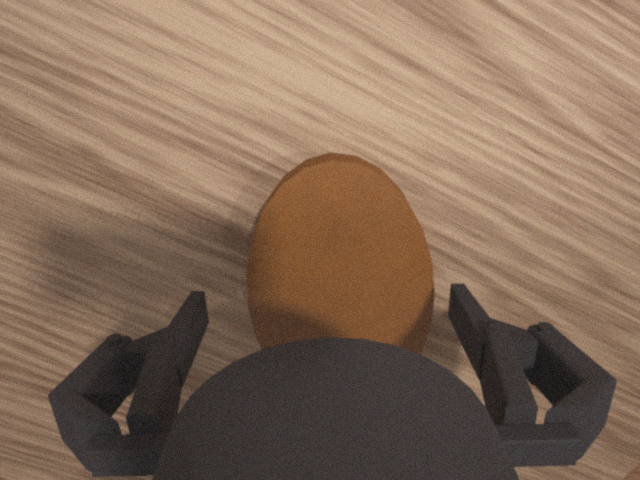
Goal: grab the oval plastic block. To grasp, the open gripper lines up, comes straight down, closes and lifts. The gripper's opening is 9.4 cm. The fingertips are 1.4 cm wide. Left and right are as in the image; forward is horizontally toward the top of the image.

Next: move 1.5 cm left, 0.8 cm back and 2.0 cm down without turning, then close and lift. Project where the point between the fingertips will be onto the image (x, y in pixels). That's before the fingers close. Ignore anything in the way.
(292, 296)

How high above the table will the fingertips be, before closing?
0.7 cm

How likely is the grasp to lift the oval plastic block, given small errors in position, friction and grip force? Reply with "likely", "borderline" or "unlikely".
unlikely

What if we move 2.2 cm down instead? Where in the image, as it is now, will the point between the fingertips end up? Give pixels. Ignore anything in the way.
(326, 277)
